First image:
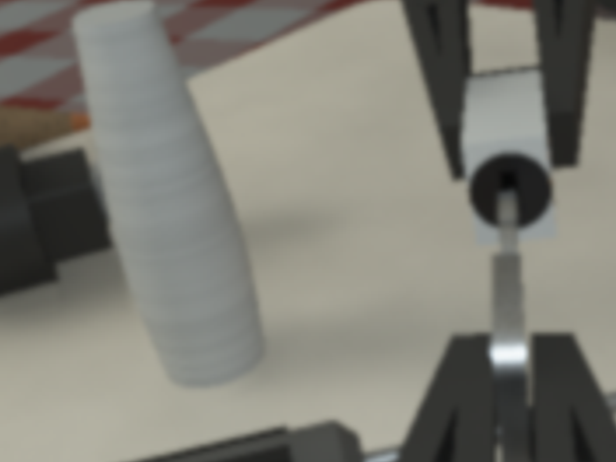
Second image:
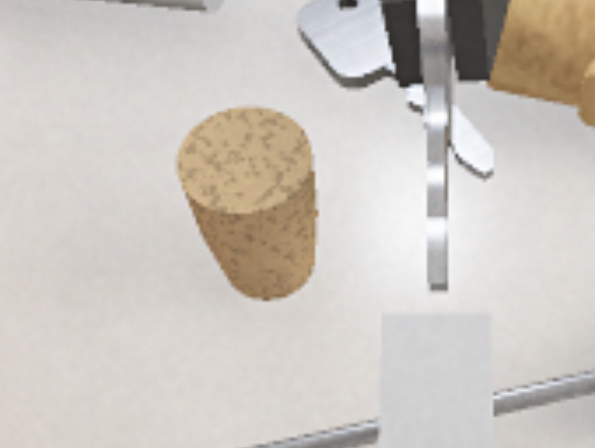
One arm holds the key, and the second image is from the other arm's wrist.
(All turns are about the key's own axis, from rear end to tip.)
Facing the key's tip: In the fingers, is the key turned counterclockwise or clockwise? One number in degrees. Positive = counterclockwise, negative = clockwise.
-3

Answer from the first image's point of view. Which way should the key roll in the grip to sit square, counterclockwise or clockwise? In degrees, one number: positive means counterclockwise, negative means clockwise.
-3
